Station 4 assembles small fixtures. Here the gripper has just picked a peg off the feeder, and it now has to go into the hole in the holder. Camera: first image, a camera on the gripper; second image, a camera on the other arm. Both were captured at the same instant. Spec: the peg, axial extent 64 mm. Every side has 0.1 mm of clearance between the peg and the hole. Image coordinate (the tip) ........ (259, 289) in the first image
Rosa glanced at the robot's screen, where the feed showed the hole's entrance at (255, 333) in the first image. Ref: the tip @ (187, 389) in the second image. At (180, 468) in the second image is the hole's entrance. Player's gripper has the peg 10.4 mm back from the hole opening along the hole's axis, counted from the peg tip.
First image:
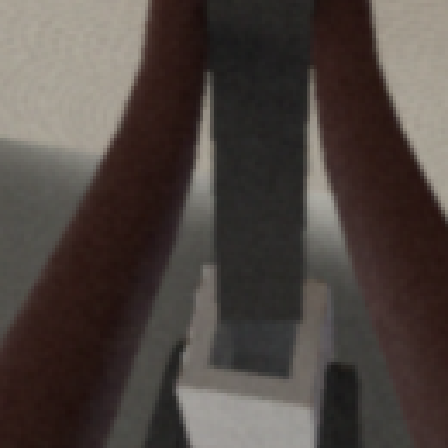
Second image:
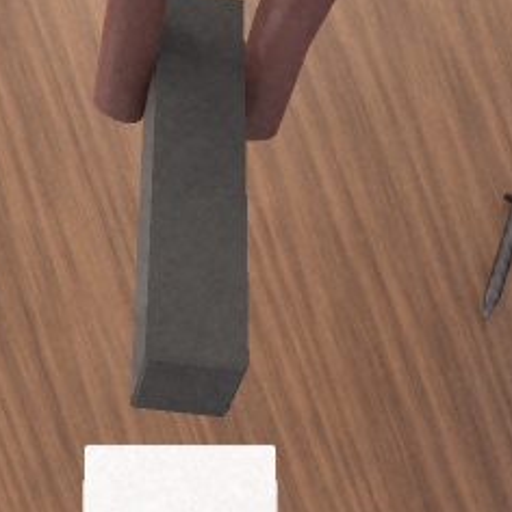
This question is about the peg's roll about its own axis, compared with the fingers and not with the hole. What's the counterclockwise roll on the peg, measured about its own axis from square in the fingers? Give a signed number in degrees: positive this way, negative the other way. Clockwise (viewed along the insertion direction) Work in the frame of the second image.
0

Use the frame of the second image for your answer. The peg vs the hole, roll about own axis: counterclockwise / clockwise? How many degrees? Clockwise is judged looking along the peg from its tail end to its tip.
11° counterclockwise

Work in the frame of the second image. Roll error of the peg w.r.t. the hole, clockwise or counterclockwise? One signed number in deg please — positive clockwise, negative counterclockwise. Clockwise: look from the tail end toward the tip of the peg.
-11

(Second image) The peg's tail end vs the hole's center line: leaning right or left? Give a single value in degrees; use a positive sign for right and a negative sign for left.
1

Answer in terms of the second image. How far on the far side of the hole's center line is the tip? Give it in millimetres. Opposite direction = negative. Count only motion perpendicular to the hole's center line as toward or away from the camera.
2.0

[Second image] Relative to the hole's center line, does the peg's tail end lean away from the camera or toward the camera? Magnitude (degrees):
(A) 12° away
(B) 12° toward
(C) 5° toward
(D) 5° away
A

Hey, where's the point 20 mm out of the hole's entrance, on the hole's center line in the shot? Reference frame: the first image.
(247, 268)

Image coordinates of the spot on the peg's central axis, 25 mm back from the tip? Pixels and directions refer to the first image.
(259, 168)

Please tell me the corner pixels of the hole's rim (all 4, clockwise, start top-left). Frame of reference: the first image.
(223, 289), (302, 300), (289, 379), (207, 366)

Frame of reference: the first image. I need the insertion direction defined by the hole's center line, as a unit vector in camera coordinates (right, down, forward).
[0.06, 0.71, 0.71]

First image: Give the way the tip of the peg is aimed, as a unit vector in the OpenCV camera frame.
[0.00, 0.84, 0.55]

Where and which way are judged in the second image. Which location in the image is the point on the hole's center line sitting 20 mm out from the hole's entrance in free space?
(180, 309)

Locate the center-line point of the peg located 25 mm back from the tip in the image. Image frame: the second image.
(190, 228)

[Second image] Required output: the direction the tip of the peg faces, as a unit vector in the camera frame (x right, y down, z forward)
[-0.02, 0.89, -0.46]

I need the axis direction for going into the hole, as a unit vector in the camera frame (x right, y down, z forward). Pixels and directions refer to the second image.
[0.00, 0.97, -0.26]

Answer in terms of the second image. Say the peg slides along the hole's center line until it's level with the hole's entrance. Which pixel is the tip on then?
(187, 472)

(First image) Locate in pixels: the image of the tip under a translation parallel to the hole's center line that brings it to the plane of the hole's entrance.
(263, 321)

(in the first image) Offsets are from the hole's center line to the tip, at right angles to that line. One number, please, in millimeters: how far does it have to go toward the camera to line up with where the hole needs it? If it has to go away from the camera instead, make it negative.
+1.6 mm

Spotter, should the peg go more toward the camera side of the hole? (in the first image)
Yes
